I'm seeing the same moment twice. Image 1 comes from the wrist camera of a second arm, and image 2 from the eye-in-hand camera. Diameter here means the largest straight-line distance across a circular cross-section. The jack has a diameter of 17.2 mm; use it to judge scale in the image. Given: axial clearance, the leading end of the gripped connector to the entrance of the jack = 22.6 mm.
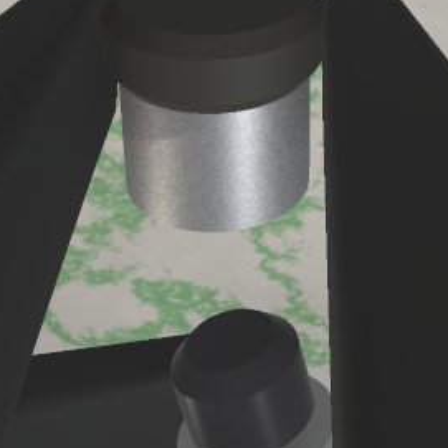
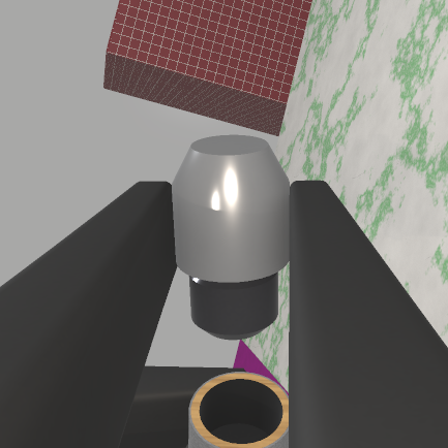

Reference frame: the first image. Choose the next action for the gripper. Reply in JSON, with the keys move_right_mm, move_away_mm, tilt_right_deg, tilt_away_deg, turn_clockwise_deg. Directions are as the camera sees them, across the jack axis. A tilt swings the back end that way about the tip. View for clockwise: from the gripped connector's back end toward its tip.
{"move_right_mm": -0.8, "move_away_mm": 2.2, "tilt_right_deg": -13, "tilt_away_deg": 4, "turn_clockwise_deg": 0}
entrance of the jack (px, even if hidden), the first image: [218, 176]
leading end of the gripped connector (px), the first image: [229, 339]
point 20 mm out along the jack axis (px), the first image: [222, 311]
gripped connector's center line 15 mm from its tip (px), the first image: [257, 432]
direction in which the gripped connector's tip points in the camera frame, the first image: [-0.23, -0.91, -0.35]
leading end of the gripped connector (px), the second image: [235, 324]
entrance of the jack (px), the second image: [241, 409]
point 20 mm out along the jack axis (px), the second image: [246, 337]
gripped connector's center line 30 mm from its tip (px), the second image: [230, 175]
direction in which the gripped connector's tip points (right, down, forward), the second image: [0.01, 0.95, 0.31]
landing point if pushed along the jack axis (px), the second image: [230, 406]
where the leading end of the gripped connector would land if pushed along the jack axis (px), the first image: [225, 186]
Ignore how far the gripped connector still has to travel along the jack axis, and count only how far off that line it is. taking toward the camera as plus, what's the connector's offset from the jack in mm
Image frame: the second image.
-1 mm
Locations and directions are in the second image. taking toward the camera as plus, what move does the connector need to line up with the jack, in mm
+1 mm
